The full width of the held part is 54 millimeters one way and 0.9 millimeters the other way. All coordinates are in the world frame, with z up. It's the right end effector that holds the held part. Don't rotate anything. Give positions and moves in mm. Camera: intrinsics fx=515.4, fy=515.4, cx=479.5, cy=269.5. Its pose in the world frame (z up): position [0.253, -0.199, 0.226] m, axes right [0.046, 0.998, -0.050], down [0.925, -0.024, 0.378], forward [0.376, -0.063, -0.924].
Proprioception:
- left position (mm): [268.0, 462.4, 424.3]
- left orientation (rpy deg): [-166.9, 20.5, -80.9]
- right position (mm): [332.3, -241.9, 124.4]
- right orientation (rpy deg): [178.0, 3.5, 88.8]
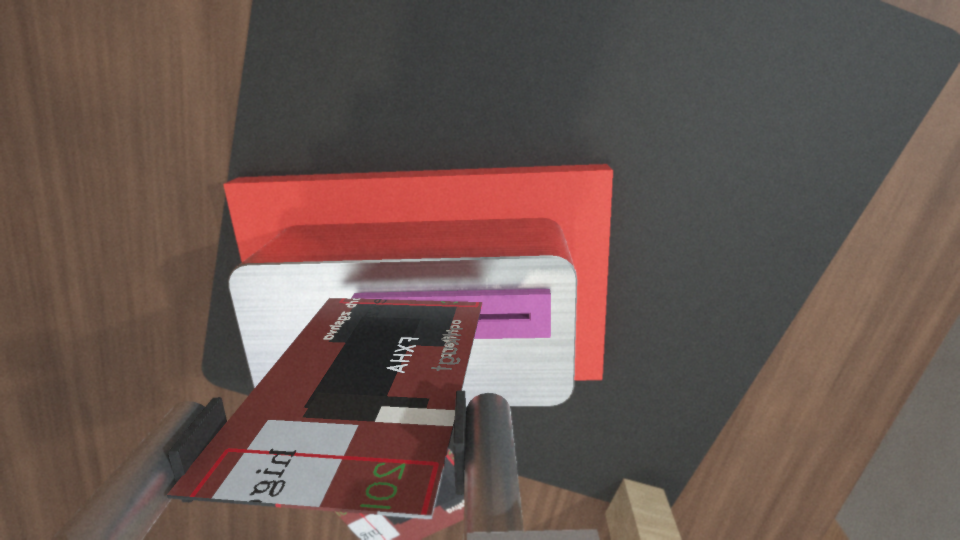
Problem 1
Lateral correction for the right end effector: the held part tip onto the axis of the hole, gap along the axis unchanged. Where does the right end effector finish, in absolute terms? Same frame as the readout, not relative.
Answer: [341.1, -226.6, 124.4]
